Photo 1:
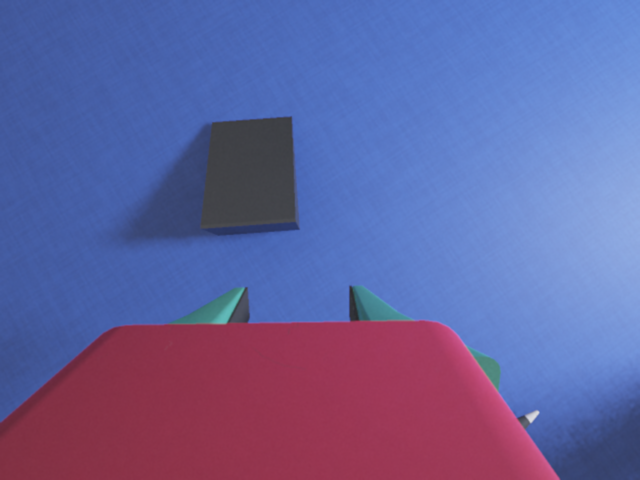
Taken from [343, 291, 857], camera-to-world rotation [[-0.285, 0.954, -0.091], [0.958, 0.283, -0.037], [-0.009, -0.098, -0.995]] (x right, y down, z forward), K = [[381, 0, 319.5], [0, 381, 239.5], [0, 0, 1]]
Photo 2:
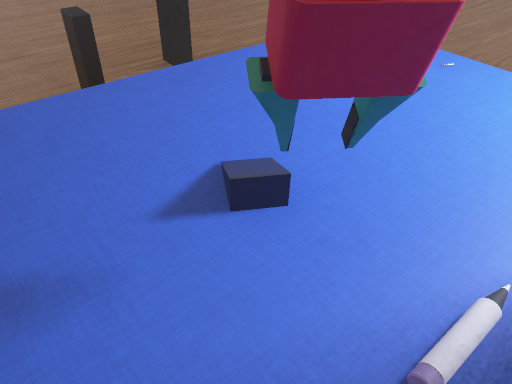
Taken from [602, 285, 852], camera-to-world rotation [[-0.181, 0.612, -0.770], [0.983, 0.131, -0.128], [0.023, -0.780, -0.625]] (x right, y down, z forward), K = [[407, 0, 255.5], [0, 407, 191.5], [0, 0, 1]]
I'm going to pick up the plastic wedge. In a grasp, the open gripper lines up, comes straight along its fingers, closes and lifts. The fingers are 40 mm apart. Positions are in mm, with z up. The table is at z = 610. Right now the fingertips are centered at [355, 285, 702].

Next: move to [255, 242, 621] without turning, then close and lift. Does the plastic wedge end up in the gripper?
No

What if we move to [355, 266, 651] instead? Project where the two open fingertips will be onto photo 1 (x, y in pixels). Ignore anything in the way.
[233, 285] and [308, 284]

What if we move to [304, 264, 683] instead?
[246, 180] and [332, 178]
